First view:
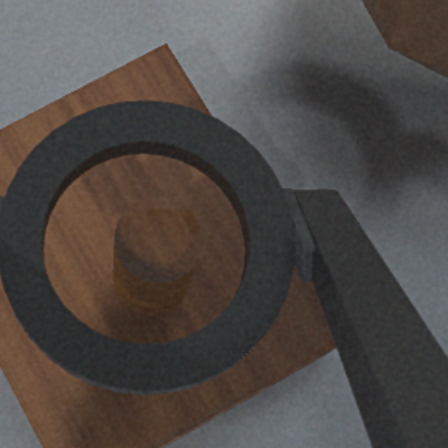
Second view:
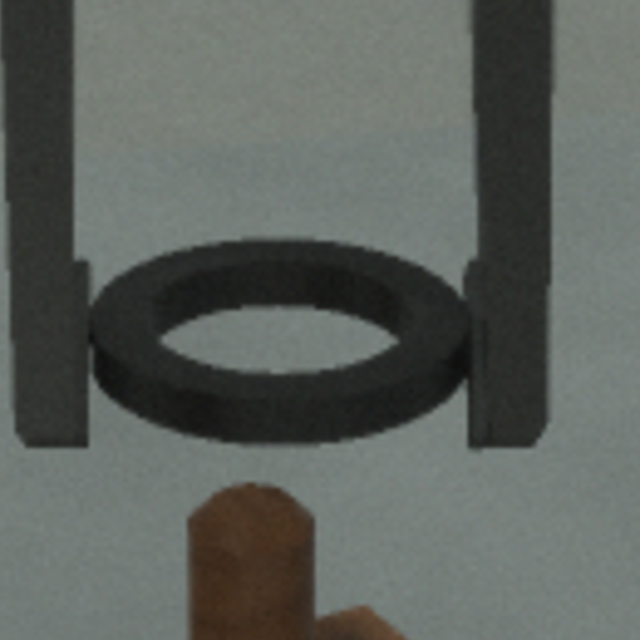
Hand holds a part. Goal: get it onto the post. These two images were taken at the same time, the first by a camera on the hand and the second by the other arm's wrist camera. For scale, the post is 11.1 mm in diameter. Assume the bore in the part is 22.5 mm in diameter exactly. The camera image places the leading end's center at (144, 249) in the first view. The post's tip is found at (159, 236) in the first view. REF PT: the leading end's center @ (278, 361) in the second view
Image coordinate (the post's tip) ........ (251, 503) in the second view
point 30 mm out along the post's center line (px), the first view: (174, 159)
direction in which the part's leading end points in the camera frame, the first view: [0.01, 0.28, 0.96]
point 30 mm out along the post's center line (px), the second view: (252, 183)
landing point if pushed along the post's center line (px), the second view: (277, 479)
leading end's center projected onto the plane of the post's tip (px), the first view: (141, 271)
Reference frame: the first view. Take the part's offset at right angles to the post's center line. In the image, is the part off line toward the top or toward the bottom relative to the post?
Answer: Toward the bottom
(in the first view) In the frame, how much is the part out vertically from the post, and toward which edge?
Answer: 4.4 mm, toward the bottom edge
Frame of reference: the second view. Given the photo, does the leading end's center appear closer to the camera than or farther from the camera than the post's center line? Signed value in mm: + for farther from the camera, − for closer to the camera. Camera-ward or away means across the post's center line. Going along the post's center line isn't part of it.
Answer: 4.5
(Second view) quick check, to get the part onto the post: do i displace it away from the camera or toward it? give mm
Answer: toward the camera, 4.5 mm
